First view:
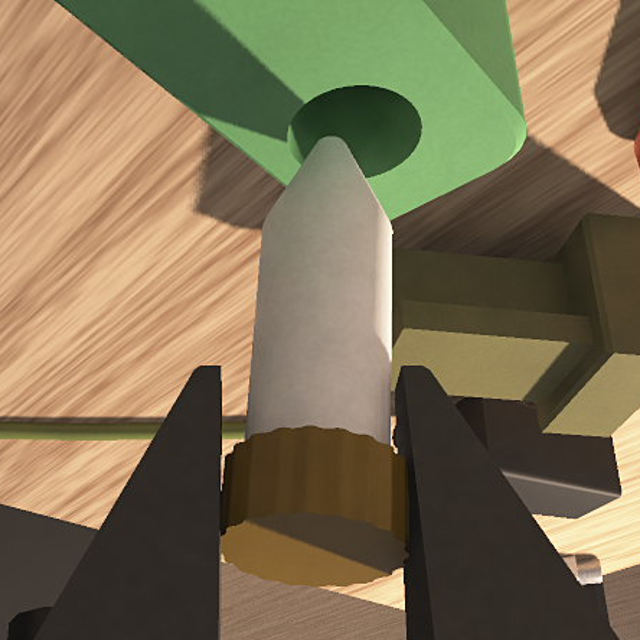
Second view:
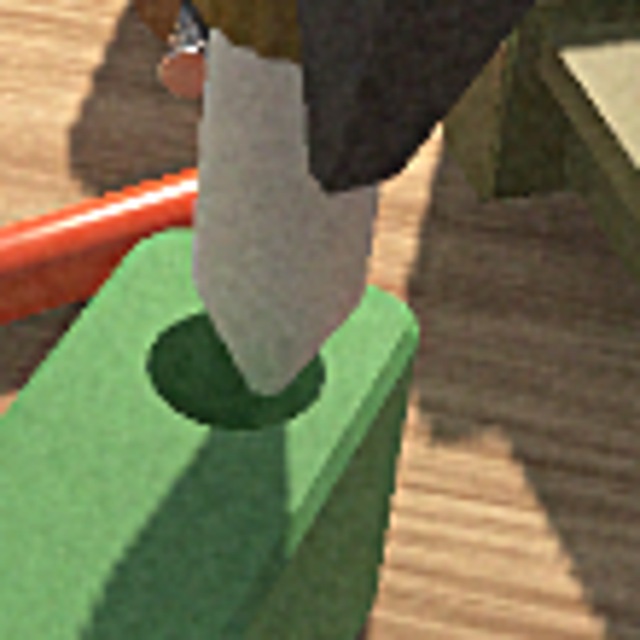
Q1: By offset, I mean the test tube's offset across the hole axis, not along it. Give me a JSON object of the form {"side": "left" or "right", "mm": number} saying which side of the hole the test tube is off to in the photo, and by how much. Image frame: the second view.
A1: {"side": "right", "mm": 3.0}
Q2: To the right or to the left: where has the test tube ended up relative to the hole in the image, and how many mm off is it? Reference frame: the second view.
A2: To the right, 3.0 mm
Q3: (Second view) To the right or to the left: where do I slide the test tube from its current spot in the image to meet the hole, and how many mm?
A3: To the left, 3.0 mm
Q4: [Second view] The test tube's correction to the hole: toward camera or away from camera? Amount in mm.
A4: Away from camera, 1.6 mm.
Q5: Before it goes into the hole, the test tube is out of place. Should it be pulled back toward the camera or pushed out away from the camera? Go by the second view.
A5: Pushed out
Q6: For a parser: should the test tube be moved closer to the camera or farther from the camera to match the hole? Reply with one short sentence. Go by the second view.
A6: It should be moved farther from the camera.
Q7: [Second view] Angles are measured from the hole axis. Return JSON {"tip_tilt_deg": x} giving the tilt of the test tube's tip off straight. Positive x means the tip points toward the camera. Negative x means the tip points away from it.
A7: {"tip_tilt_deg": -5}
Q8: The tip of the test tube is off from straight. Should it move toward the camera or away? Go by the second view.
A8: toward
